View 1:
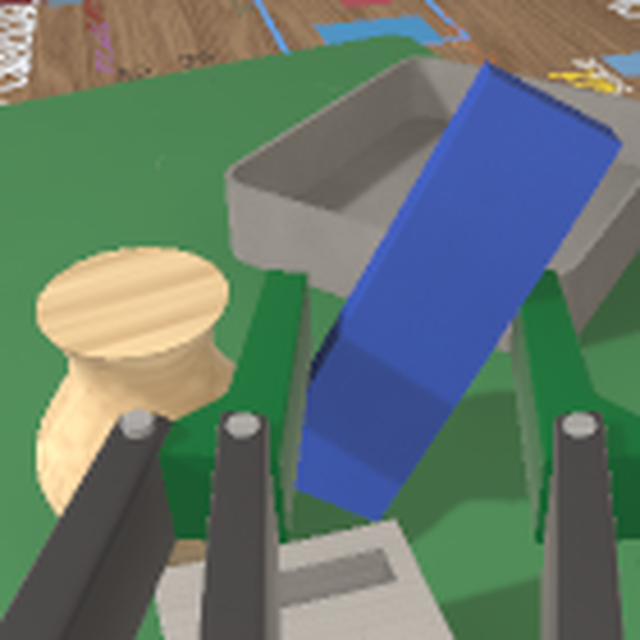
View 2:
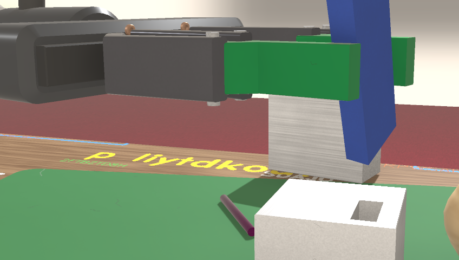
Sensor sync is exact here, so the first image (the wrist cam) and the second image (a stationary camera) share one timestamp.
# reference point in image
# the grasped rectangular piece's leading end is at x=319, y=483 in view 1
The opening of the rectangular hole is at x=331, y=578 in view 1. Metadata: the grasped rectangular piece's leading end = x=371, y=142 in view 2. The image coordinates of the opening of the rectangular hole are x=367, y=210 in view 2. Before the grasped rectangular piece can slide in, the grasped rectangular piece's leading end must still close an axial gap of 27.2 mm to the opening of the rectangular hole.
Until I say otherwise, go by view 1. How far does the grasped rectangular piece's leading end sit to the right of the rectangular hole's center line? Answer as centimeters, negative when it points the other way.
-0.08
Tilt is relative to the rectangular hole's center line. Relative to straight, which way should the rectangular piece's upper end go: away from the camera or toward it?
Its upper end should go toward the camera.
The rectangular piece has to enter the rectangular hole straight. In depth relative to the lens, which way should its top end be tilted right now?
Toward the lens
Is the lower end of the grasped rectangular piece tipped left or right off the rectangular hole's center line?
left
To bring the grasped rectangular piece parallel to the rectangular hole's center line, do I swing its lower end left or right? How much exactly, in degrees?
right, 29°
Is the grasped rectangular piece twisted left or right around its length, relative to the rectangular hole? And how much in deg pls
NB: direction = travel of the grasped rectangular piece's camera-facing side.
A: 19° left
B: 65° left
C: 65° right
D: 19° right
A
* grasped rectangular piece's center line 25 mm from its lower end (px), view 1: x=382, y=383
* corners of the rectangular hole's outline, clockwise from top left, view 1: x=266, y=574, x=382, y=547, x=397, y=581, x=277, y=609
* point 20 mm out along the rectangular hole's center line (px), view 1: x=326, y=511
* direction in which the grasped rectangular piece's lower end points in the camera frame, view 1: [-0.48, 0.84, 0.25]
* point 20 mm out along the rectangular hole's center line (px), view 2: x=369, y=160
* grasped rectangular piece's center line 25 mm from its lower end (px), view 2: x=367, y=89
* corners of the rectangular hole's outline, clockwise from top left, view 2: x=359, y=200, x=383, y=202, x=376, y=222, x=349, y=219
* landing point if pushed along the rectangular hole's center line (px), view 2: x=369, y=210
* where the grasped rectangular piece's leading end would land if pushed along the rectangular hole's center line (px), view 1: x=327, y=576
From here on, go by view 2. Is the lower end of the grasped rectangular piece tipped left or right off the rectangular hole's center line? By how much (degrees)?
right, 5°
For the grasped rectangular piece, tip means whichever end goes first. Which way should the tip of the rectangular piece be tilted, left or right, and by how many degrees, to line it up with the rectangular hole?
Left, 5 degrees
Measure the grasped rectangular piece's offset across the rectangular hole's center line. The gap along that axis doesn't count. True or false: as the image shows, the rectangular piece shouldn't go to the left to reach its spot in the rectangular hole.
False
